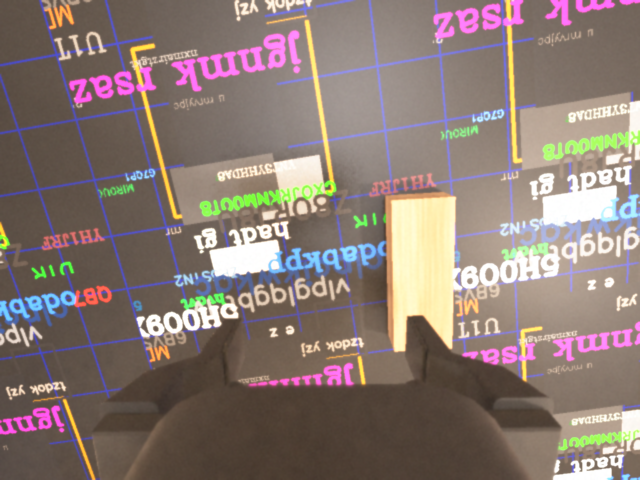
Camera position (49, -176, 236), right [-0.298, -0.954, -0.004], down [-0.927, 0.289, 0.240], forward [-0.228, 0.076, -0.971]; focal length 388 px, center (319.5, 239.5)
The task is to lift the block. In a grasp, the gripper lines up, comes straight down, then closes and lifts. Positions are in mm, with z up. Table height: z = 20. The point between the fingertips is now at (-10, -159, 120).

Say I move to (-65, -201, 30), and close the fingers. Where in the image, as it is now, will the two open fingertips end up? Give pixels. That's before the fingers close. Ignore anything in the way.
(374, 325) and (466, 324)

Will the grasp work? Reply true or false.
true
